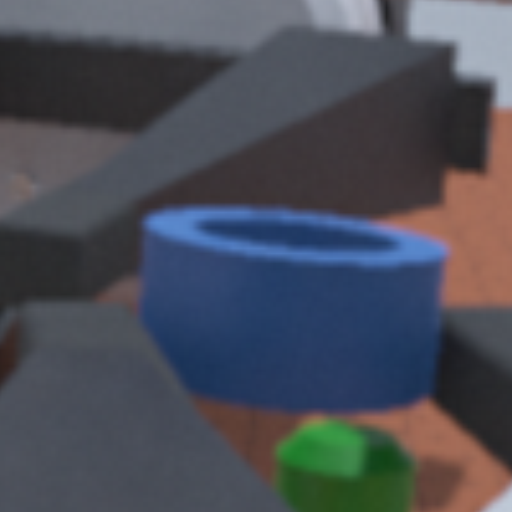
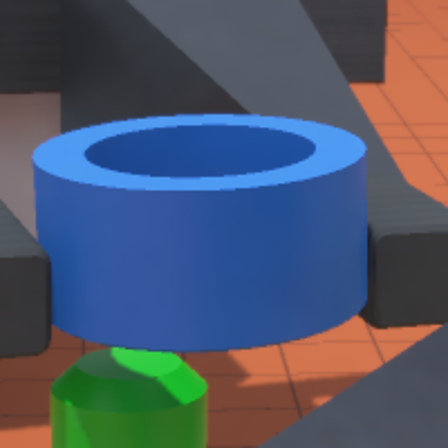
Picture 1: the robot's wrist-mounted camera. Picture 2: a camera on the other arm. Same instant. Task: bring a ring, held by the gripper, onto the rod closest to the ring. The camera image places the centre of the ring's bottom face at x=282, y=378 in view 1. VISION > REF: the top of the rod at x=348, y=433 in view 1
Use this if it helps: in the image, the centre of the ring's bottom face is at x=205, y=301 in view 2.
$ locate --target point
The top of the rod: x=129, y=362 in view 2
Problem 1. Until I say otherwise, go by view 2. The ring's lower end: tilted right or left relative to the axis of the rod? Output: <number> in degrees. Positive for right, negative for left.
2
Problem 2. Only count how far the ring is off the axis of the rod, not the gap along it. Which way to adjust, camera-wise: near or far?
Near.
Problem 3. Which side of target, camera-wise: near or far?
Far.
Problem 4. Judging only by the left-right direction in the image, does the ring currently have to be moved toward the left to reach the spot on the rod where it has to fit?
Yes
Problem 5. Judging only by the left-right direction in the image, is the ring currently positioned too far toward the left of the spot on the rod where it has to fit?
No
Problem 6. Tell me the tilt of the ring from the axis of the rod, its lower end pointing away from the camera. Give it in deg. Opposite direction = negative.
1
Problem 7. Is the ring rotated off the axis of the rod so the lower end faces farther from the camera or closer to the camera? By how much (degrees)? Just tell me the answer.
farther, 1°
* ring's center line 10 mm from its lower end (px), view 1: x=294, y=261
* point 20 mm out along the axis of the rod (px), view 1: x=365, y=199
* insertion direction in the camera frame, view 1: [-0.01, 0.98, 0.20]
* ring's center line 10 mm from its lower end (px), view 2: x=201, y=178
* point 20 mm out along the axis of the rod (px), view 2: x=127, y=111
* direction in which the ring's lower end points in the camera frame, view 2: [0.00, 0.96, 0.27]
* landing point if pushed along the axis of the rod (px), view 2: x=205, y=357
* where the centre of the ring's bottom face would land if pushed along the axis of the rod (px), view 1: x=278, y=430
